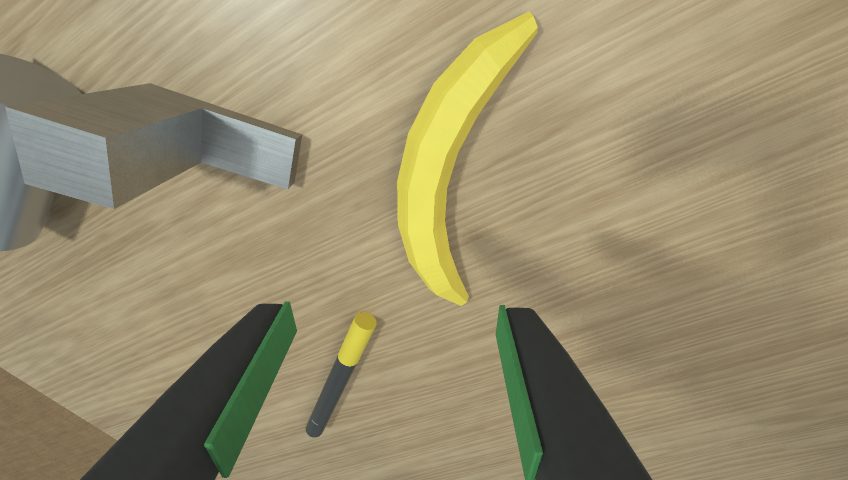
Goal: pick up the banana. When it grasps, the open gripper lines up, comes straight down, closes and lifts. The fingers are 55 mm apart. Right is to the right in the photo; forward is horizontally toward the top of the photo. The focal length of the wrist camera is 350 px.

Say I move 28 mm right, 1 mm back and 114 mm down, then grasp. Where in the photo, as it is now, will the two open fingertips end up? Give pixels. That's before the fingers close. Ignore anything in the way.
[415, 176] and [515, 176]

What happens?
A finger hits the banana on the way in.

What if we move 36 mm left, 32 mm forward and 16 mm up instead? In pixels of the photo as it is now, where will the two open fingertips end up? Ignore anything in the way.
[45, 244] and [335, 248]

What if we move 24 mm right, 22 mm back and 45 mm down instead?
[399, 282] and [533, 284]

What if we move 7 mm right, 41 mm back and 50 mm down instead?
[363, 308] and [485, 310]

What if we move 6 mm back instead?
[298, 332] and [494, 336]

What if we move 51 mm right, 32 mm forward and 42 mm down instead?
[474, 157] and [645, 157]

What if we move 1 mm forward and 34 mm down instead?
[327, 246] and [482, 248]

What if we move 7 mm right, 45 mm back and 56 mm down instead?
[368, 306] and [484, 308]

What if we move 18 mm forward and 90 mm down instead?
[353, 155] and [471, 155]
